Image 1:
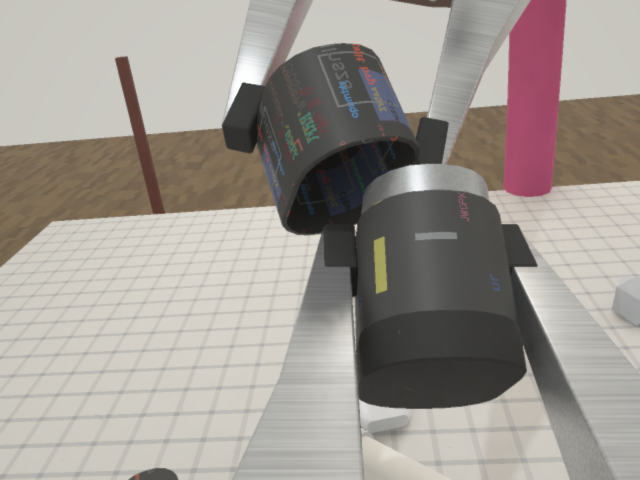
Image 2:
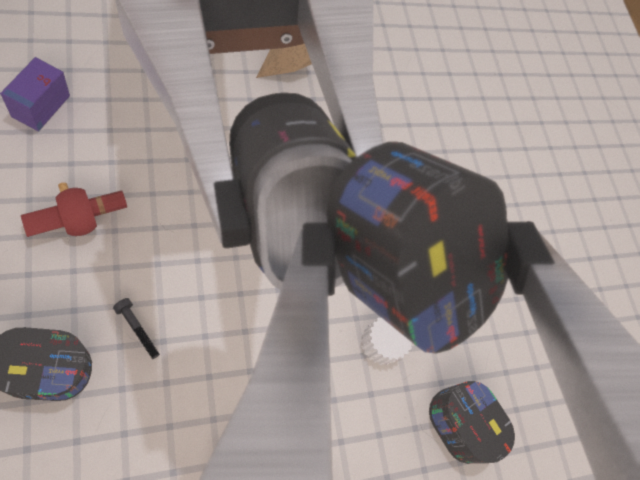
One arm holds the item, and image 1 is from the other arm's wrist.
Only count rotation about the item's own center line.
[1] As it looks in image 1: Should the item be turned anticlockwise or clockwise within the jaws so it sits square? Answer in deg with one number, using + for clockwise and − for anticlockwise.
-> -16
